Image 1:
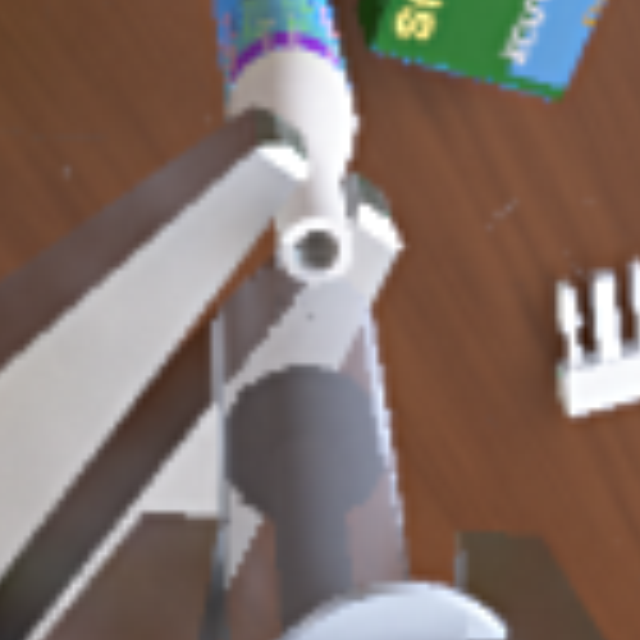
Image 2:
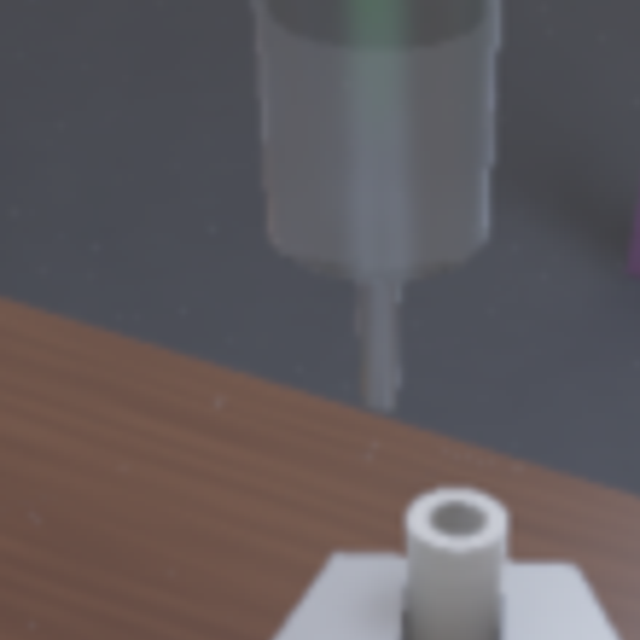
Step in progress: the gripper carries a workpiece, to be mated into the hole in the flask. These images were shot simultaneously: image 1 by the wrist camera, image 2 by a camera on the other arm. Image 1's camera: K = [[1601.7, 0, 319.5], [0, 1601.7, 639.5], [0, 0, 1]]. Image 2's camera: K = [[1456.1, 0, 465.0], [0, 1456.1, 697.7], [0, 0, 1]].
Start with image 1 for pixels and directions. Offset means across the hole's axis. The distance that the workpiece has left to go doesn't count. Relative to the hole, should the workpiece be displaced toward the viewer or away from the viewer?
Away from the viewer
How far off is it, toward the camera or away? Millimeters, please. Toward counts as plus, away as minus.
+6.9 mm
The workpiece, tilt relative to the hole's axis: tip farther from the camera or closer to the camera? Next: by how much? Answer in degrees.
closer, 1 degree
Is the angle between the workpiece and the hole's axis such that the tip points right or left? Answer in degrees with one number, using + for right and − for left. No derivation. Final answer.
2
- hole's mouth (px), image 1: [317, 251]
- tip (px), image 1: [286, 254]
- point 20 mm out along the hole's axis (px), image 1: [333, 334]
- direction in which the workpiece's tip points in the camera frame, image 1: [-0.06, -0.70, 0.71]
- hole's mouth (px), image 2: [457, 519]
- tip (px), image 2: [379, 401]
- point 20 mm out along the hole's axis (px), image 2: [467, 330]
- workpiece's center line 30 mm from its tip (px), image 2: [377, 72]
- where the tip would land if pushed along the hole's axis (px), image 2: [379, 504]
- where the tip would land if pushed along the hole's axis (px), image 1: [279, 208]
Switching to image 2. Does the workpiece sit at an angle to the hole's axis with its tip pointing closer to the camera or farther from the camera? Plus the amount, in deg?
farther, 3 degrees
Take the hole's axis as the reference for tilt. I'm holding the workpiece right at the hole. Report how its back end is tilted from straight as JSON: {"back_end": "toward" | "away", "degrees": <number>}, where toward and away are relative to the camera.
{"back_end": "toward", "degrees": 3}
